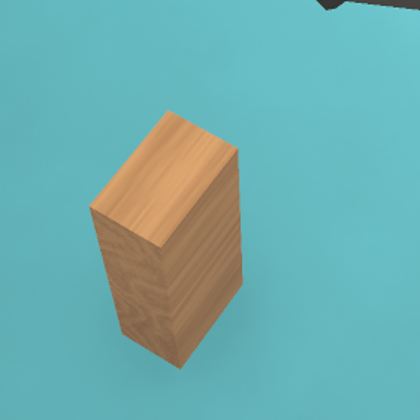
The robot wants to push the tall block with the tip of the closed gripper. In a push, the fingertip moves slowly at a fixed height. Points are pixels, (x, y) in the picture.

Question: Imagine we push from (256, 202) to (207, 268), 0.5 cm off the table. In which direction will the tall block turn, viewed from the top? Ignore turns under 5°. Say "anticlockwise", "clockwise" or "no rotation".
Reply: no rotation
